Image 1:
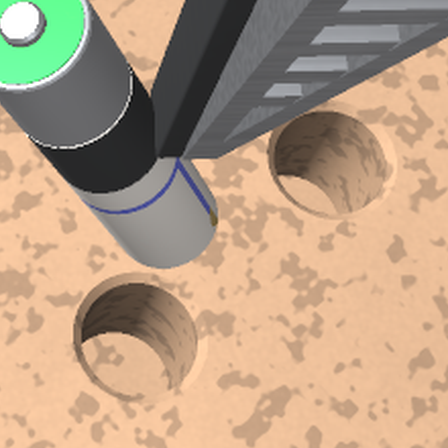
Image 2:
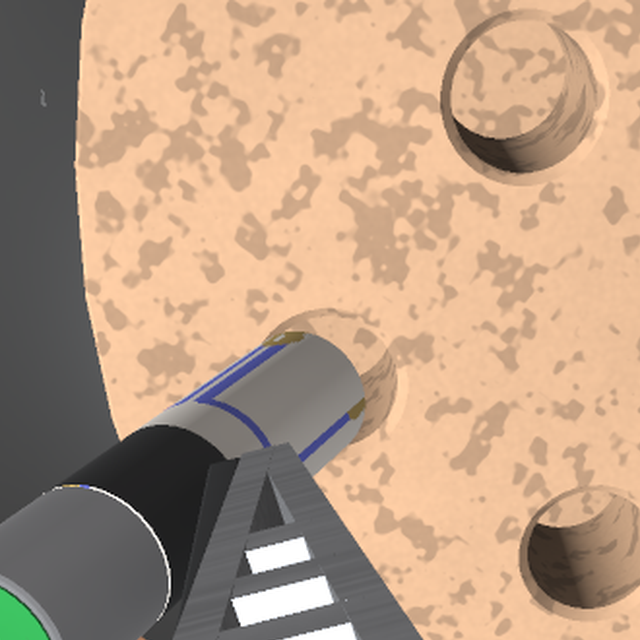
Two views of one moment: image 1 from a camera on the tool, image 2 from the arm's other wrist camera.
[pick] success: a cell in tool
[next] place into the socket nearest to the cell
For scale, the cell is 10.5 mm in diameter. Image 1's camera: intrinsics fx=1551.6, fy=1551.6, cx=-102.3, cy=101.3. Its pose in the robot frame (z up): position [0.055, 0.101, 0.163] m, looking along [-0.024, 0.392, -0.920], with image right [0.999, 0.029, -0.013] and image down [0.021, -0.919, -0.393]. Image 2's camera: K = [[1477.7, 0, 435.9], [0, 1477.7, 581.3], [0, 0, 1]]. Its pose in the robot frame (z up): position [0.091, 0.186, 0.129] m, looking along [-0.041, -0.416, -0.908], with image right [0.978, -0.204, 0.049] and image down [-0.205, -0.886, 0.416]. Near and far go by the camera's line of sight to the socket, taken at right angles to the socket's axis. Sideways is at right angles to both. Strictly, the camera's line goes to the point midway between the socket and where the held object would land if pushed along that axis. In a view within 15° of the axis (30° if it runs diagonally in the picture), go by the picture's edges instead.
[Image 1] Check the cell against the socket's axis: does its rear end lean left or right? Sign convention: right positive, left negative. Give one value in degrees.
-21
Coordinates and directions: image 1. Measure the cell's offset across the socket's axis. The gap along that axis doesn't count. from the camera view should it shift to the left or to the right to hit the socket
to the right
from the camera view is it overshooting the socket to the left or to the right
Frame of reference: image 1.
to the left
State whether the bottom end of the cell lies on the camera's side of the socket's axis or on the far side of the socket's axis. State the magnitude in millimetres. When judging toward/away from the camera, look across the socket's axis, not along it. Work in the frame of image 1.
Far side, 5.7 mm
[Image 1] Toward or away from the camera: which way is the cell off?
Away from the camera
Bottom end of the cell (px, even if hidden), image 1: (167, 220)
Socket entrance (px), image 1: (140, 336)
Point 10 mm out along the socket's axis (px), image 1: (152, 313)
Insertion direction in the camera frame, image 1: [0.01, 0.39, 0.92]
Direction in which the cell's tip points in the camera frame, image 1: [0.39, 0.40, 0.83]
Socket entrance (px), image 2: (329, 386)
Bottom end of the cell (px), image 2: (306, 393)
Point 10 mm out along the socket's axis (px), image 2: (327, 419)
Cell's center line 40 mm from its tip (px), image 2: (24, 620)
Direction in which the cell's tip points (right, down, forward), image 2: [0.33, -0.43, 0.84]
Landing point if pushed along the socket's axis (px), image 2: (313, 322)
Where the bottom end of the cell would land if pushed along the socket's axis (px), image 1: (138, 282)
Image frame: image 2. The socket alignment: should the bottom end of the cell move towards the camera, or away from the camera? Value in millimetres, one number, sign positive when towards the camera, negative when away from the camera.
-6.0
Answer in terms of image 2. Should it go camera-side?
No.
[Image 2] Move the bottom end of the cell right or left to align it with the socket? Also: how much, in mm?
Right, 1.9 mm
